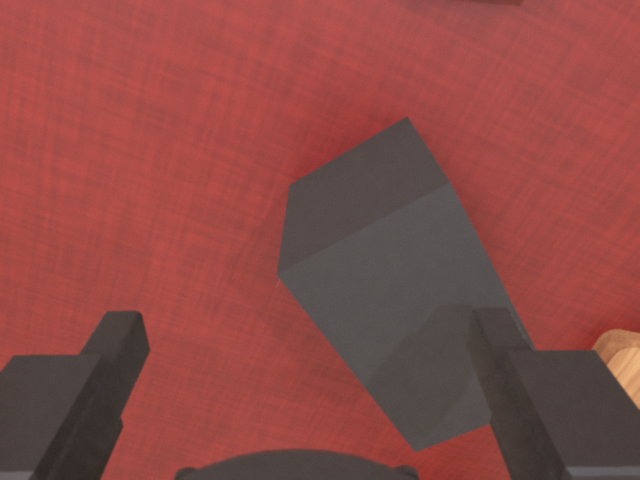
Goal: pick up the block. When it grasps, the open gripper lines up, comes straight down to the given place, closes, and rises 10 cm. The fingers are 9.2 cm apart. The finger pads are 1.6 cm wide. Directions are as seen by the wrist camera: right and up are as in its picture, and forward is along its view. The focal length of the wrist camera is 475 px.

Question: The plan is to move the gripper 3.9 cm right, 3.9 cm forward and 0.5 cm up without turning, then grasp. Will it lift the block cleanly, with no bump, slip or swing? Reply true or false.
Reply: true

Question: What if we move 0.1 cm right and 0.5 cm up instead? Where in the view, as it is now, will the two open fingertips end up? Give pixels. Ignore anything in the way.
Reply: [152, 312] and [472, 309]

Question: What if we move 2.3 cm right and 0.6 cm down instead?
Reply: [229, 349] and [548, 346]
